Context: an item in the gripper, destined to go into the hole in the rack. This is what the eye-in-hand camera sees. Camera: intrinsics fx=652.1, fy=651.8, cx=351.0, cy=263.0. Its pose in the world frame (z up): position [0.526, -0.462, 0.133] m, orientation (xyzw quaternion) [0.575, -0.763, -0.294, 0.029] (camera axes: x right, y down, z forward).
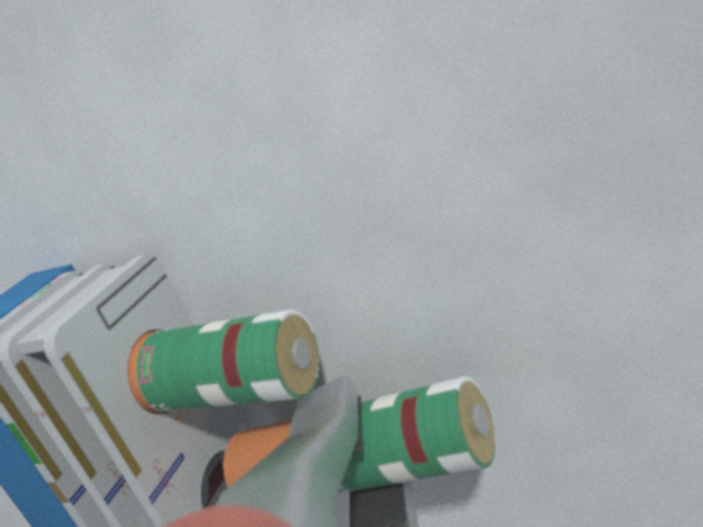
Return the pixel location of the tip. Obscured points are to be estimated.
(248, 468)
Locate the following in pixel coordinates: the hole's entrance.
(225, 489)
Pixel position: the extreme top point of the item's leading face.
(246, 430)
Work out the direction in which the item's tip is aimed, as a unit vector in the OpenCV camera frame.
[-0.83, 0.30, 0.47]
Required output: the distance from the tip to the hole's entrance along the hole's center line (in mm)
9
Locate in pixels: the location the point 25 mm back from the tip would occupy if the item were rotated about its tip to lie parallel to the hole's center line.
(326, 464)
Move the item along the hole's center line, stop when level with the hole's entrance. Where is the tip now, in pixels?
(221, 469)
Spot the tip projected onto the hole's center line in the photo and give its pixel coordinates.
(252, 488)
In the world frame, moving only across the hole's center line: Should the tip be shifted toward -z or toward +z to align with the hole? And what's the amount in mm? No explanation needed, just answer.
2 mm +z
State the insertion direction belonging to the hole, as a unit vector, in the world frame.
[0.00, 1.00, 0.00]
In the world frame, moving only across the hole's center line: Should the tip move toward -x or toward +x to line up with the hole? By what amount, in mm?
5 mm -x
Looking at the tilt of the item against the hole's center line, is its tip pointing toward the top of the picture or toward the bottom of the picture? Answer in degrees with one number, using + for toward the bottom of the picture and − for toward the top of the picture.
7
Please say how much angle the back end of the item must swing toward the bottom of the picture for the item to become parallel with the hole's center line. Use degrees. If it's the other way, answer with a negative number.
7
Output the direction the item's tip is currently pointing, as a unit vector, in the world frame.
[-0.16, 0.99, 0.00]
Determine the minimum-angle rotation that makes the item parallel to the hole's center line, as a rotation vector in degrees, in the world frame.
[0, 0, -9]
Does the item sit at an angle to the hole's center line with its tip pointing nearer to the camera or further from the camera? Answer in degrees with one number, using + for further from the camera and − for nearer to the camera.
7
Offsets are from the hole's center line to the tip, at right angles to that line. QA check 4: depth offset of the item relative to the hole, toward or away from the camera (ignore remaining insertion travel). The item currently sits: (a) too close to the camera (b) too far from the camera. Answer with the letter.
a
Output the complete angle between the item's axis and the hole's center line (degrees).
9
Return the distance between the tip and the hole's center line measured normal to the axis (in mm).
6
